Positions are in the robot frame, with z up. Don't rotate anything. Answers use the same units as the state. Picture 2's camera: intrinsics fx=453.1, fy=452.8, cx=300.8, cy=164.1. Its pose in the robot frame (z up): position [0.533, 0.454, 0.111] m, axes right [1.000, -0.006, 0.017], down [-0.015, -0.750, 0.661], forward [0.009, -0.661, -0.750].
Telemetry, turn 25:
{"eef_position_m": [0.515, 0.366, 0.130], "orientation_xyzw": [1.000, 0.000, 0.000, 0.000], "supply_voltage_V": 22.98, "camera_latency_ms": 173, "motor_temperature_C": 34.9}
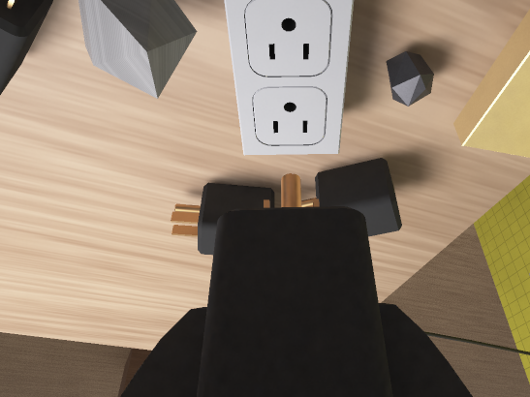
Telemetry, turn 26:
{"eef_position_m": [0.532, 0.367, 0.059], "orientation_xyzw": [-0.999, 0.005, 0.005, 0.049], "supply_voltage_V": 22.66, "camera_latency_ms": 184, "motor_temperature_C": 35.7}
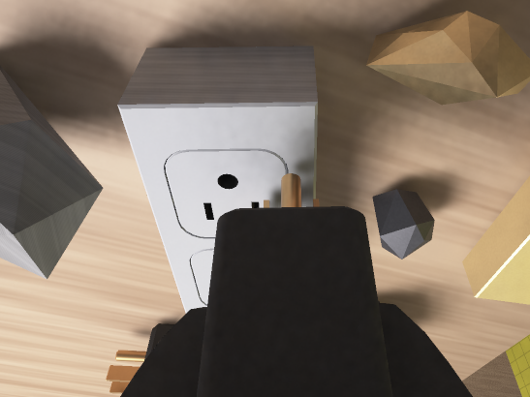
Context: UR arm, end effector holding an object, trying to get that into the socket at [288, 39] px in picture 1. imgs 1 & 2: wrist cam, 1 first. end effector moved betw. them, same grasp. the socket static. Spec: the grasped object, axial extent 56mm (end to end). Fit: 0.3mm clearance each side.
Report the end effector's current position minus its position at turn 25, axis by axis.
[0.017, 0.001, -0.071]

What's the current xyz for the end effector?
[0.532, 0.367, 0.059]

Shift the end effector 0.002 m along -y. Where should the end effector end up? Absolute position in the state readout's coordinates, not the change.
[0.532, 0.365, 0.059]

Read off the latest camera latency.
184 ms
